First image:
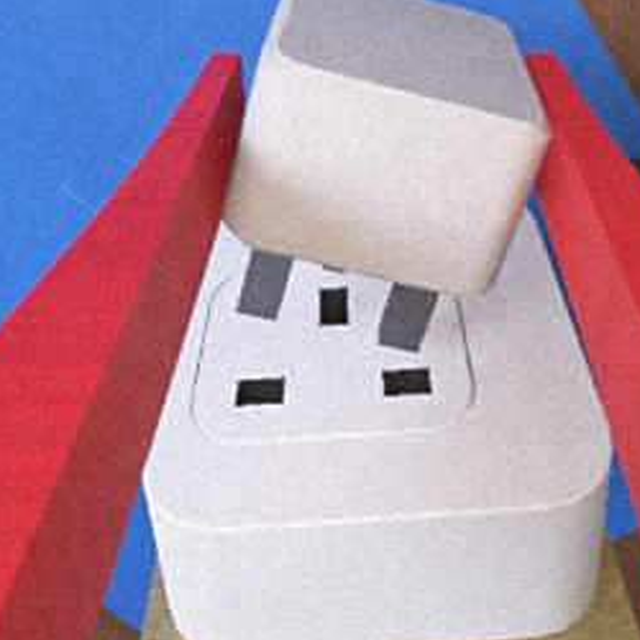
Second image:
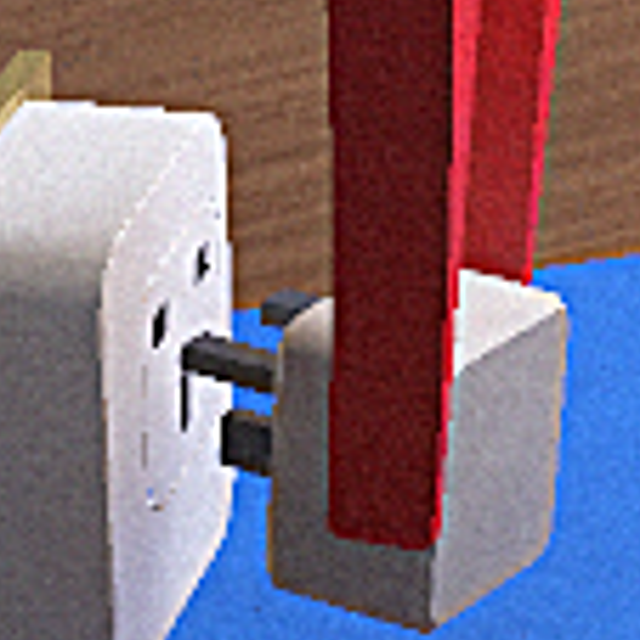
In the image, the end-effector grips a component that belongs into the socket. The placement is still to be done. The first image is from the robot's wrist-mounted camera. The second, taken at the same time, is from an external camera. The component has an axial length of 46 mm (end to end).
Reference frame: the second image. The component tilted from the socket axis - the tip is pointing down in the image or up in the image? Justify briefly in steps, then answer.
Tip at [227, 387]
30 mm back along its center line: [406, 438]
If it were straight, that would be at [429, 404]
The difference has a component of 35.5 px down in the image
At about 6.9 px/mm, that's 35.5 / 6.9 = 5.1 mm
Its tail end leans asin(5.1 / 30) = 10° that way, so its tip points up in the image
Final answer: up

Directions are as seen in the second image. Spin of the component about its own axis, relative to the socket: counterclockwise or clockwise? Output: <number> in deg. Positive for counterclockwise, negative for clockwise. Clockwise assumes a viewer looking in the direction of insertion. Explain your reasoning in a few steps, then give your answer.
Across its tip, its midline runs from [224, 458] to [231, 314]
Matched to the socket, that would run from [226, 457] to [228, 316]
So it's rolled about 4° clockwise
Final answer: -4

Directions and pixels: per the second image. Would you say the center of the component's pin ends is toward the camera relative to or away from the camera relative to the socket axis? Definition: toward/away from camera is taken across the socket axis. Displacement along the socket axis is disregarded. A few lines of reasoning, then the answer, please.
The second image: tip at [227, 387], socket at [183, 353]
The first image: tip at [331, 286], socket at [333, 339]
Let g be the gap along the axis, d the offset away from the second image's camera, and s the offset downward in the second image
s ≈ 4.4 mm
In the second image it looks 6.8 mm out along the axis: 0.97 g + 0.25 d = 6.8
In the first image it looks 0.2 mm across the axis (right is positive): -0.88 d + 0.48 s = 0.2
Solving: g = 6.5 mm, d = 2.2 mm
Final answer: away

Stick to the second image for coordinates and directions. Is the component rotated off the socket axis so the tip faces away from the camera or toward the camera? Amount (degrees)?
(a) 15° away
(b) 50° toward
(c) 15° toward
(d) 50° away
a
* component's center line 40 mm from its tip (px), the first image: [399, 69]
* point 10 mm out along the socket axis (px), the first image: [330, 290]
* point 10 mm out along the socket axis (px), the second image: [250, 359]
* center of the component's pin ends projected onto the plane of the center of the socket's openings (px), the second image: [184, 383]
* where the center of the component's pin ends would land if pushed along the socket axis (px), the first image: [333, 317]

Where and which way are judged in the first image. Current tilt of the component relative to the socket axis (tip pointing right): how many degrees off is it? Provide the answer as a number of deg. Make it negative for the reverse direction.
-18

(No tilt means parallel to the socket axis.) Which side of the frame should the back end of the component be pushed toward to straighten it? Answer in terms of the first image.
Left

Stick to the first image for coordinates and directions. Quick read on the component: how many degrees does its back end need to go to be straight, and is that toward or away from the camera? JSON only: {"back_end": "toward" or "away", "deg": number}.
{"back_end": "toward", "deg": 2}

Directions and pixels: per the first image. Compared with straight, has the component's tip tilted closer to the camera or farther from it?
Closer to the camera.
